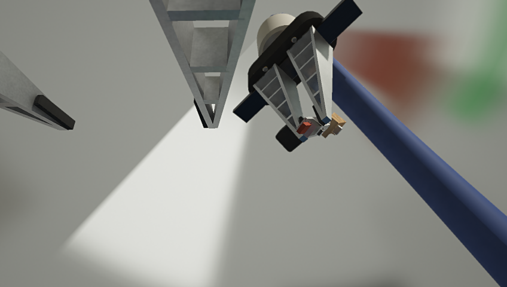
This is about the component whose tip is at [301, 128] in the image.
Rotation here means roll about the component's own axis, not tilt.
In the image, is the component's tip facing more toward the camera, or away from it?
toward
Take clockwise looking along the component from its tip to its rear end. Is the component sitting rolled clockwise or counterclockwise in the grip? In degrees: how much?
11.4° counterclockwise
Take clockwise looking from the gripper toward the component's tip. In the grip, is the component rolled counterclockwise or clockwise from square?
clockwise
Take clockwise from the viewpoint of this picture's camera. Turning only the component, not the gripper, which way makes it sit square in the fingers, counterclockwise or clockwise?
clockwise
